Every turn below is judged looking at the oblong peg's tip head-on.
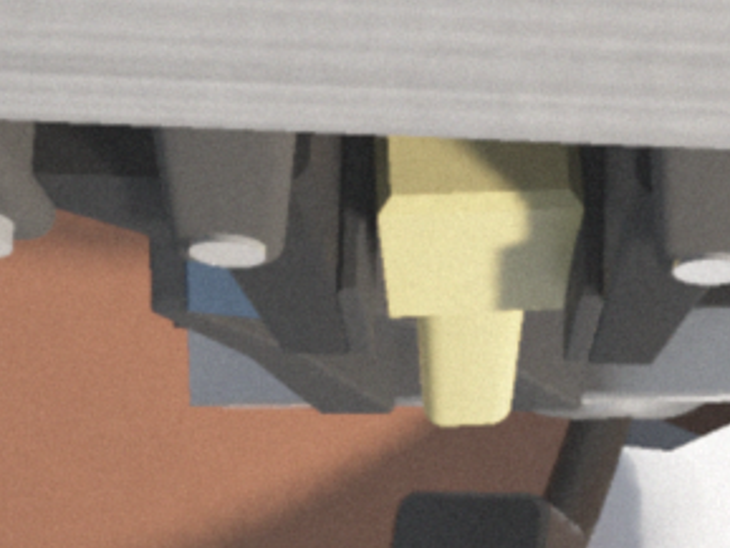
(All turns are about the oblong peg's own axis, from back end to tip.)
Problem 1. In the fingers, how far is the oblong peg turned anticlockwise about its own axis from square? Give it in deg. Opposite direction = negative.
-5
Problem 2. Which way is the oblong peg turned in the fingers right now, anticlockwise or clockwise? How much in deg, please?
5 degrees clockwise
